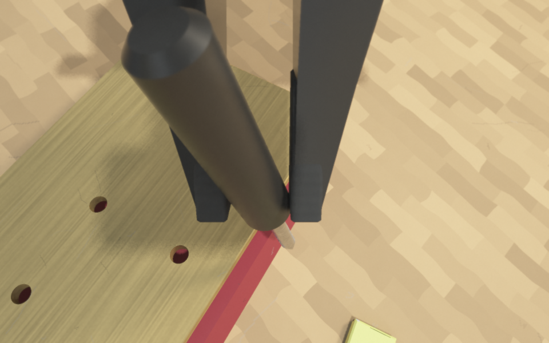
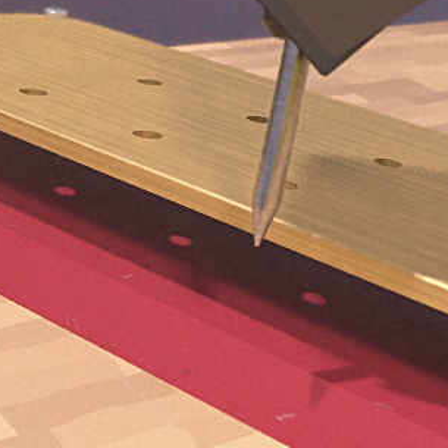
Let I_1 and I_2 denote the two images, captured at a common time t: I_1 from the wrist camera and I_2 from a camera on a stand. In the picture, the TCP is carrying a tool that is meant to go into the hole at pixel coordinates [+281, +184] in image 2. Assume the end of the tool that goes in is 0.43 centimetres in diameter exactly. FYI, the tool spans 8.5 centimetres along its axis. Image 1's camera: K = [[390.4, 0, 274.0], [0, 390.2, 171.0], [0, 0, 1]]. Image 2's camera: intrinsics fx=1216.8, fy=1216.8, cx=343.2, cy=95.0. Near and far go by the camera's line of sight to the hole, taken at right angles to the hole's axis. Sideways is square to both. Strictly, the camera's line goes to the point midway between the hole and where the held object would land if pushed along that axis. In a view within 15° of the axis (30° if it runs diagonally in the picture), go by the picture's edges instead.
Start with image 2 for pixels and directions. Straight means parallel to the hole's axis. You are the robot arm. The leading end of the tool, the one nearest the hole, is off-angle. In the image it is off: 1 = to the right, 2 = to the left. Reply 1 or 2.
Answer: 2
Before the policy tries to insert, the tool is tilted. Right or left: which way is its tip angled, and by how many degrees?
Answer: Left, 3.1 degrees
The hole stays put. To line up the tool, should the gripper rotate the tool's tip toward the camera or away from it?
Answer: Rotate the tip 12.5° away from the camera.
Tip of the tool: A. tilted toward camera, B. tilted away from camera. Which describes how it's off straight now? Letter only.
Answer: A
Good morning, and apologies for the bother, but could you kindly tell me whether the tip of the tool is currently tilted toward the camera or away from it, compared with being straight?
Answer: Toward
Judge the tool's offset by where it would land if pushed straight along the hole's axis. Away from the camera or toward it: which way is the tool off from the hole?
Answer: toward
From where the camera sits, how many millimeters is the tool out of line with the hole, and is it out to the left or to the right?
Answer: 2.4 mm, to the left
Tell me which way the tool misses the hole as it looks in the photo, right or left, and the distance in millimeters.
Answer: Left, 2.4 millimeters
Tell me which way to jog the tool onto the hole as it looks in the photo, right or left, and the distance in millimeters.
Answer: Right, 2.4 millimeters
